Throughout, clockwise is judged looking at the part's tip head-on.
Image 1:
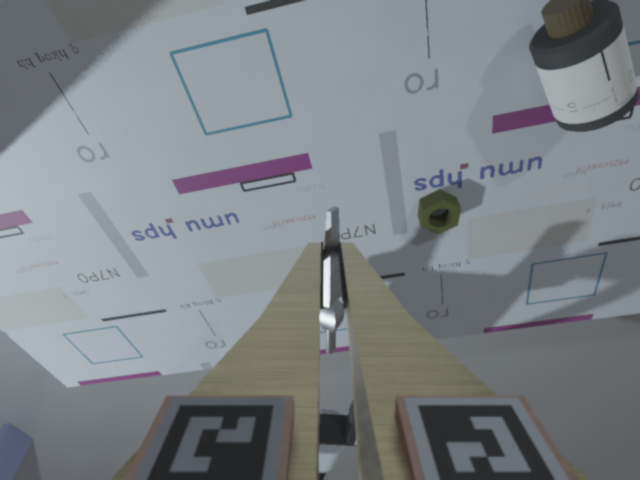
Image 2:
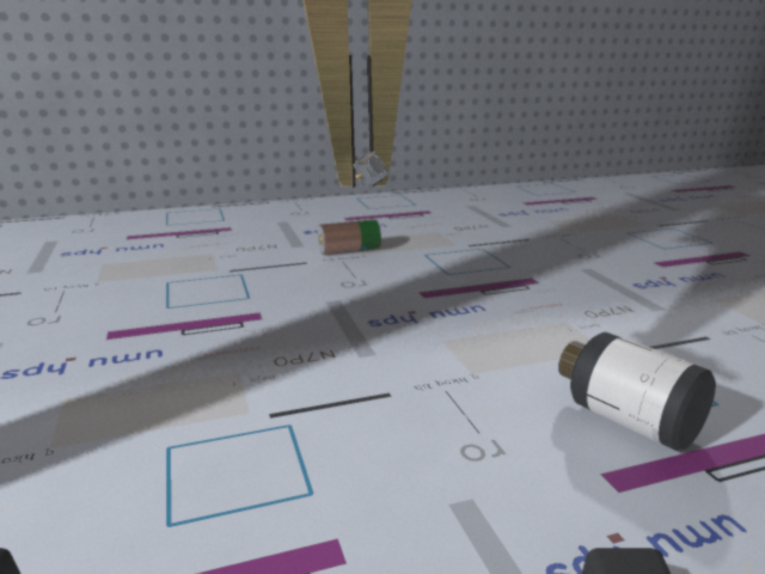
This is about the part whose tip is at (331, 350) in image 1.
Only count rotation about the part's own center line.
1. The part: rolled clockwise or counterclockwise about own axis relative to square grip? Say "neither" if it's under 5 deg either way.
Counterclockwise
